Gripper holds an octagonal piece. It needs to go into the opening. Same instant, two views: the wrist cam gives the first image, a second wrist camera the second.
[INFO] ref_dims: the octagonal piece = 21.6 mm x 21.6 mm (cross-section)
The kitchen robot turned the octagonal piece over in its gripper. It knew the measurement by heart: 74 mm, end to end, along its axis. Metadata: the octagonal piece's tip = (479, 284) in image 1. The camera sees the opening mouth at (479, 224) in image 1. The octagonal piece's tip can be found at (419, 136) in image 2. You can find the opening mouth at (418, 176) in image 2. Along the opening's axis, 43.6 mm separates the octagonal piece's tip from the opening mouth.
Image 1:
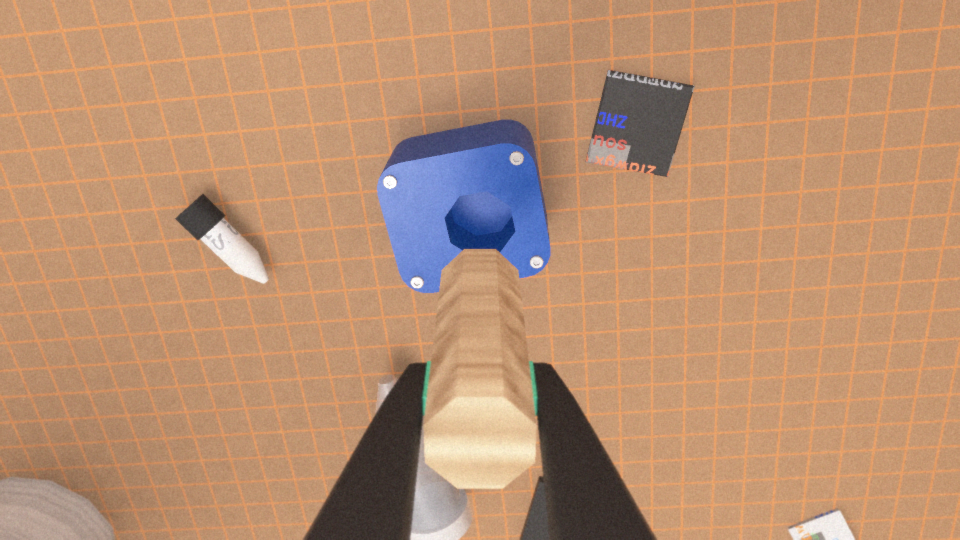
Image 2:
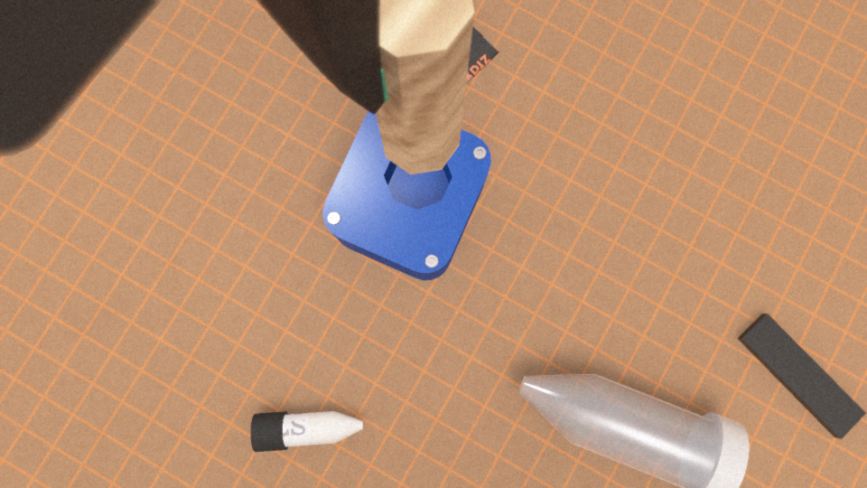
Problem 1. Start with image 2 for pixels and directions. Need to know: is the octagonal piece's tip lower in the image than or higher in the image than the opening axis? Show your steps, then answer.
Tip at (419, 136), opening at (418, 176)
Gap along the axis ≈ 43.6 mm
Pushed straight in, it lands at (422, 173)
Its miss has a component of 3.1 px up in the image
Scale that way ≈ 2.75 px/mm
Offset = 3.1 / 2.75 = 1.1 mm
Answer: higher
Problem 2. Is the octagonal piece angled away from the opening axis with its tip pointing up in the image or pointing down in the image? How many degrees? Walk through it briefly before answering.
Tip at (419, 136)
50 mm back along its center line: (415, 58)
If it were straight, that would be at (415, 69)
The difference has a component of 11.2 px up in the image
At about 4.38 px/mm, that's 11.2 / 4.38 = 2.6 mm
Its back end leans asin(2.6 / 50) = 3° that way, so its tip points down in the image
Answer: down, 3 degrees
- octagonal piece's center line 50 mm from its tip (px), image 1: (479, 378)
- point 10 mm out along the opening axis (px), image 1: (478, 236)
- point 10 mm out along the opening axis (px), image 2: (417, 169)
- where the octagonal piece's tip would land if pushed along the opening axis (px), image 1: (485, 226)
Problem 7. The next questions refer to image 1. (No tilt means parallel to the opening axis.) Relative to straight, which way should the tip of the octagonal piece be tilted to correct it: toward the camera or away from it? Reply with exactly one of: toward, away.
toward
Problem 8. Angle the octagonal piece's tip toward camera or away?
toward
